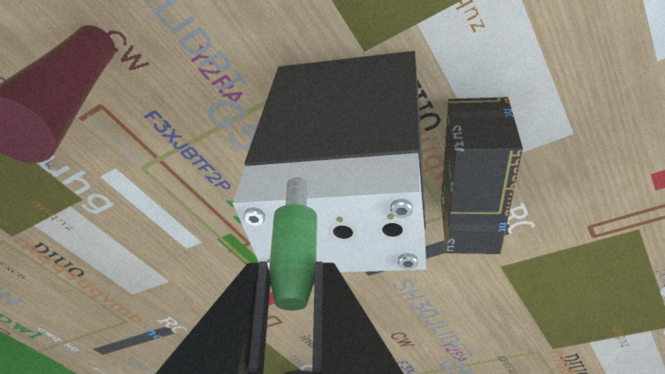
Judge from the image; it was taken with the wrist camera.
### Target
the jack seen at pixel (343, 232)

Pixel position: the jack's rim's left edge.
(332, 230)
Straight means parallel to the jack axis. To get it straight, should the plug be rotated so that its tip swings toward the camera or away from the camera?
Away from the camera
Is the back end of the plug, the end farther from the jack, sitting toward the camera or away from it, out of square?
Away from it
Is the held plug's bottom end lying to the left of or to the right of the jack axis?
left
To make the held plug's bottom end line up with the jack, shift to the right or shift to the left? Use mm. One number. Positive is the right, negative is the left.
15
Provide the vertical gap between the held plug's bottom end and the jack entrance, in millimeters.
5 mm
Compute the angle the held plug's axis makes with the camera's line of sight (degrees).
53 degrees
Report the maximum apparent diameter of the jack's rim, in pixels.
20 px
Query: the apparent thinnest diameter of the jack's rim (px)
13 px
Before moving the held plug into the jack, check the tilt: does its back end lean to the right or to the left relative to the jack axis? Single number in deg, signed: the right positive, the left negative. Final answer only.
7
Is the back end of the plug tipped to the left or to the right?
right
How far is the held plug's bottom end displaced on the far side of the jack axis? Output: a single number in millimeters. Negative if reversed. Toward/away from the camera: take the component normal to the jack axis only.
-23
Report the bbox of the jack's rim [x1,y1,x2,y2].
[332, 225, 353, 238]
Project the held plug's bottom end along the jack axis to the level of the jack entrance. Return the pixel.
(300, 168)
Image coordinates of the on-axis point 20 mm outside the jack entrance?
(337, 286)
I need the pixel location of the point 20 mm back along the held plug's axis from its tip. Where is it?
(293, 247)
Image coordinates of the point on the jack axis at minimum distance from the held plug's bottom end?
(341, 245)
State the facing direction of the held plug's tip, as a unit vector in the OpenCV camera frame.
[0.00, -0.81, 0.59]
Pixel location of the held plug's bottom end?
(297, 181)
